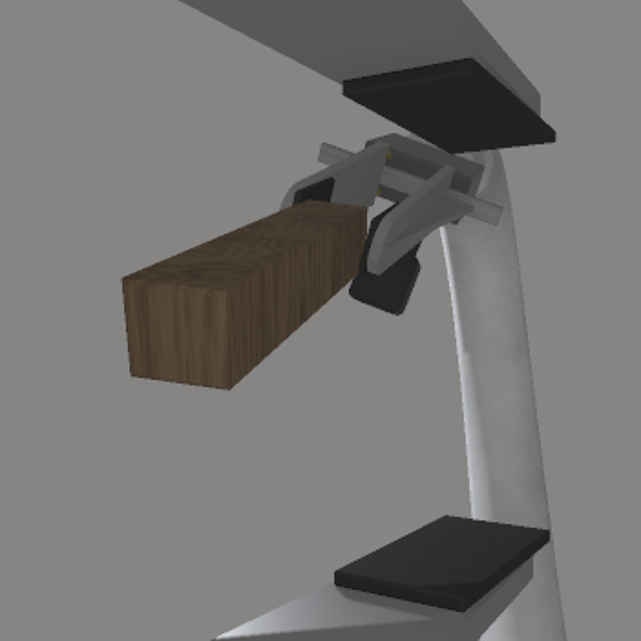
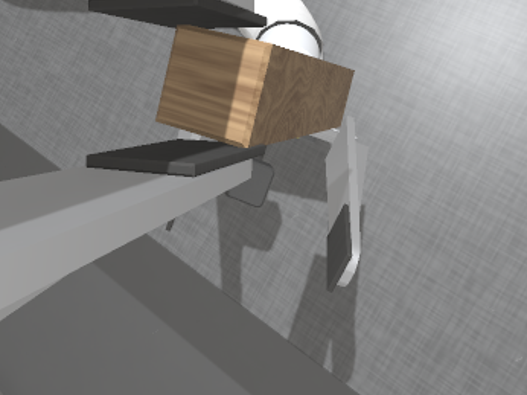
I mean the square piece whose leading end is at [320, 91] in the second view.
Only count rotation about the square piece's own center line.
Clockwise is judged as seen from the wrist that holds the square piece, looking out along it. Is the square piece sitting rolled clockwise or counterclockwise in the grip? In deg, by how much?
Clockwise, 13 degrees

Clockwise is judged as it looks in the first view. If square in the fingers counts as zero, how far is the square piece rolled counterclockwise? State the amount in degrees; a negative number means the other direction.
13
